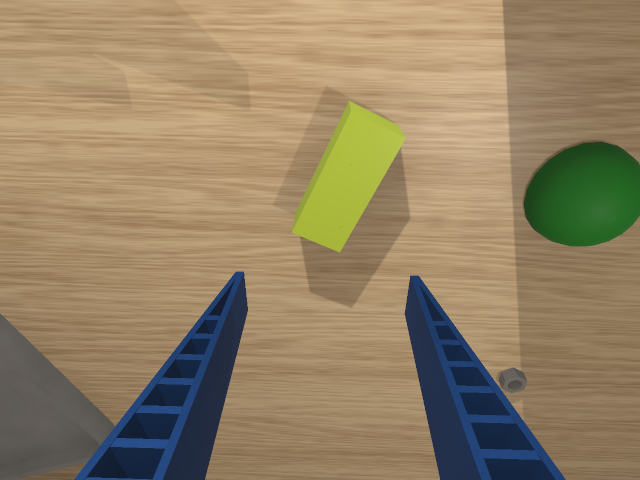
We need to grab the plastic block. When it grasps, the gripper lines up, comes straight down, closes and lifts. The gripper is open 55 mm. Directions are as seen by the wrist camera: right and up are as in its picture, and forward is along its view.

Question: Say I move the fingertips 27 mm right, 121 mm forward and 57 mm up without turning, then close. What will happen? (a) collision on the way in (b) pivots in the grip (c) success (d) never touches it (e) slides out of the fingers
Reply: a
